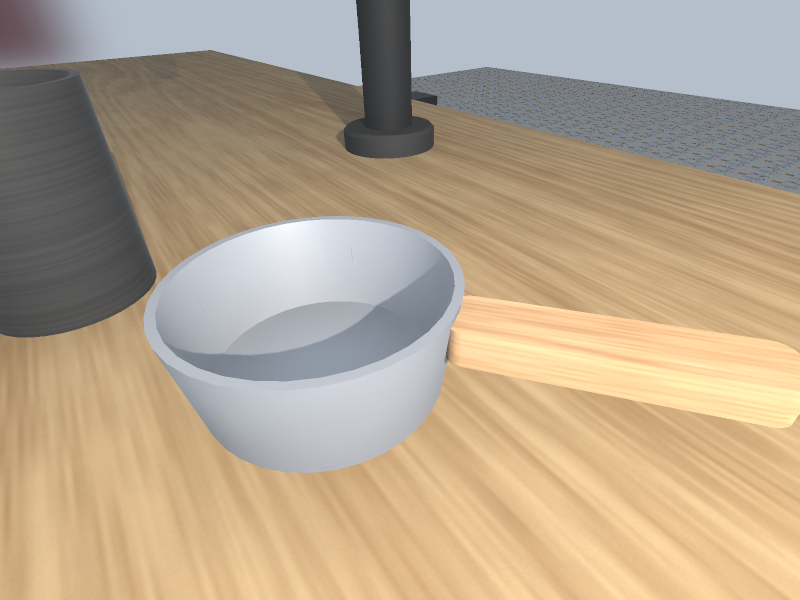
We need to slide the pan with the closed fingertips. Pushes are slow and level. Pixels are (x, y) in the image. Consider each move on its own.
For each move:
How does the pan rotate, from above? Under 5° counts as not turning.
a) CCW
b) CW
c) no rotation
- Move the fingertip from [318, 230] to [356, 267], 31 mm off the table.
b
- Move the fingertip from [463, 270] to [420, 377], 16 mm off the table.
b
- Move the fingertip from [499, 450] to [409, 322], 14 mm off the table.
a
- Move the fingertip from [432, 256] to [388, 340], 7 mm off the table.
b
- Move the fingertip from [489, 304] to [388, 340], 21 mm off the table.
b
